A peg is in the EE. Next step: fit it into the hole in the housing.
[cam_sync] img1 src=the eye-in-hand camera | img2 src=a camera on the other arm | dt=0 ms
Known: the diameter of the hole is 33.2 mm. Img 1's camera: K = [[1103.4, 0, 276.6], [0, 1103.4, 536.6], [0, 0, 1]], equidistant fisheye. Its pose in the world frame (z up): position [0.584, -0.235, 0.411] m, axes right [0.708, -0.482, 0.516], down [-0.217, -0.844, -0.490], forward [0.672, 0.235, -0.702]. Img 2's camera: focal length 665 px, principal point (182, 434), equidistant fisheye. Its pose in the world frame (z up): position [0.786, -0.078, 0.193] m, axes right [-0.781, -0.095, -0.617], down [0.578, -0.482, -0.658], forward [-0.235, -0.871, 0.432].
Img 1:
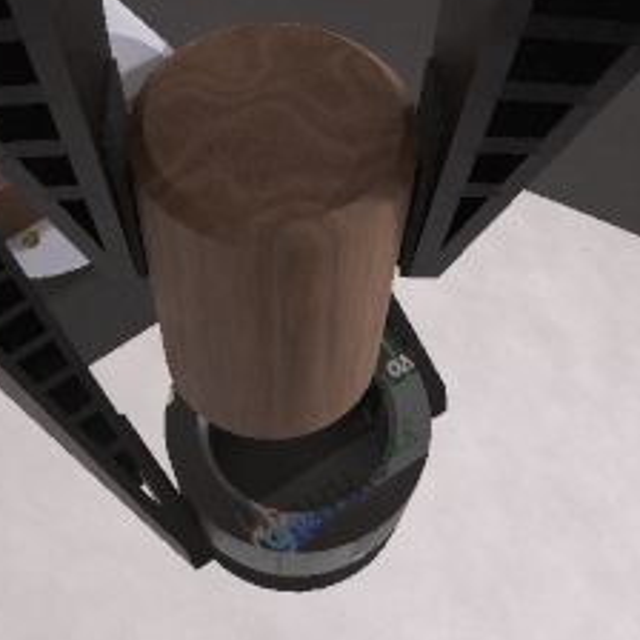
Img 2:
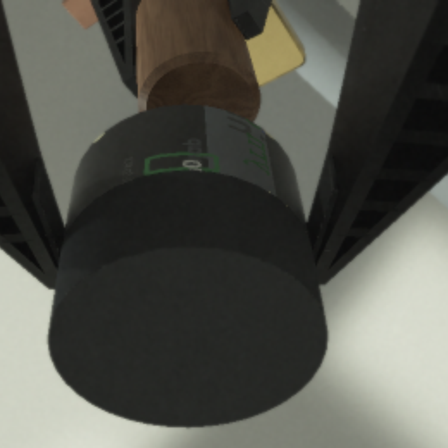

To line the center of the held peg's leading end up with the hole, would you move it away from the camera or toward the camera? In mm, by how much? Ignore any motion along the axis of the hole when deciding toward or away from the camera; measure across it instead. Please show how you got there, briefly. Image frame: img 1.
Img 1: tip at (271, 346), hole at (298, 421)
Img 2: tip at (200, 107), hole at (185, 201)
Let g be the gap along the axis, d the offset away from img 1's camera, and s the offset to the right in img 1
s ≈ -4.7 mm
In img 1 it looks 10.8 mm out along the axis: 0.31 g + 0.95 d + 0.04 s = 10.8
In img 2 it looks 24.6 mm out along the axis: 0.61 g + 0.64 d - 0.46 s = 24.6
Solving: g = 37.5 mm, d = -0.7 mm
Answer: Away, 0.7 mm

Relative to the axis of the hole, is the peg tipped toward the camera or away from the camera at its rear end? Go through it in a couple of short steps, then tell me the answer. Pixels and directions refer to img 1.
If it were straight, the peg would be seen about 22° from end-on
It's seen about 27° from end-on
Its rear end leans 27 - 22 = 5° away from the camera, so its tip points toward the camera
Answer: Away
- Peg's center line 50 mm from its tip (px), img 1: (273, 138)
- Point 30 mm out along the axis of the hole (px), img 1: (302, 361)
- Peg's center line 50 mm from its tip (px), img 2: (187, 22)
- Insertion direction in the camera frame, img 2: [0.01, 0.85, -0.53]
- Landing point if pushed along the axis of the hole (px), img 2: (205, 193)
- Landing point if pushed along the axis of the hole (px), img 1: (271, 424)
